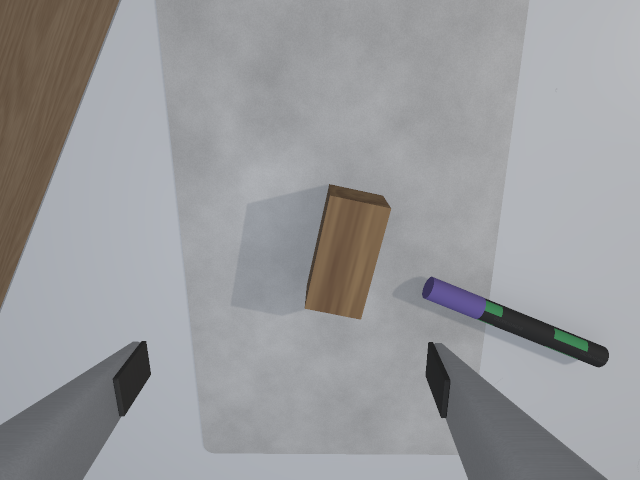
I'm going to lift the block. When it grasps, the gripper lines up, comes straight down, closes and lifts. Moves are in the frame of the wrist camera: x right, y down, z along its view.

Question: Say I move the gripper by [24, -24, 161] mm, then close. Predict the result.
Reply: It's held firmly, and lifts cleanly.

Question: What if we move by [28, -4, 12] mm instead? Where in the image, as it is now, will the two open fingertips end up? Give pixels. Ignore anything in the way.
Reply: [255, 332] and [507, 333]

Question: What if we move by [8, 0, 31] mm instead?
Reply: [207, 333] and [426, 333]

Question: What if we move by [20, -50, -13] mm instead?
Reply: [207, 169] and [519, 169]

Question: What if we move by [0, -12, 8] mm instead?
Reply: [159, 309] and [420, 310]

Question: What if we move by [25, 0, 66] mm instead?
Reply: [268, 315] and [445, 315]

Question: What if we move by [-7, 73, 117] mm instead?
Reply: [221, 429] and [360, 430]

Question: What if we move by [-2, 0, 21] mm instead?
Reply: [168, 339] and [403, 340]
